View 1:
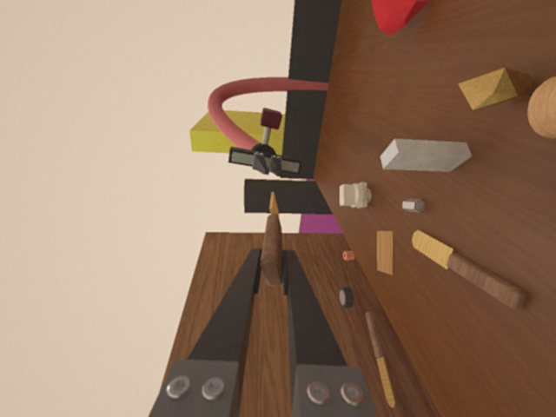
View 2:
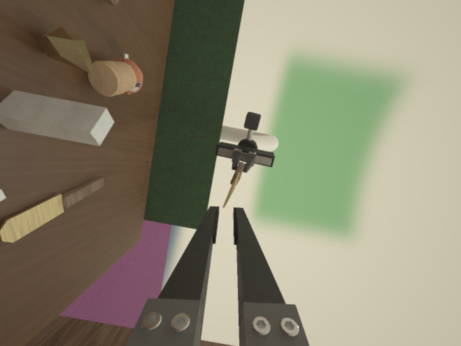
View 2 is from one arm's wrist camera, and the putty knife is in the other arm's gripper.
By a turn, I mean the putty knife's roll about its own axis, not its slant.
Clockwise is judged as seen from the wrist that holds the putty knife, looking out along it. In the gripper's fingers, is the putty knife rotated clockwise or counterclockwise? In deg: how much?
16° counterclockwise

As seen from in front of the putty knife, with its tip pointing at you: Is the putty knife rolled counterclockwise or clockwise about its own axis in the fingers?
Clockwise

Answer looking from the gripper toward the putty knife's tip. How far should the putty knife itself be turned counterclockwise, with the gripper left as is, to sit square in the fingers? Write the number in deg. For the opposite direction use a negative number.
-16
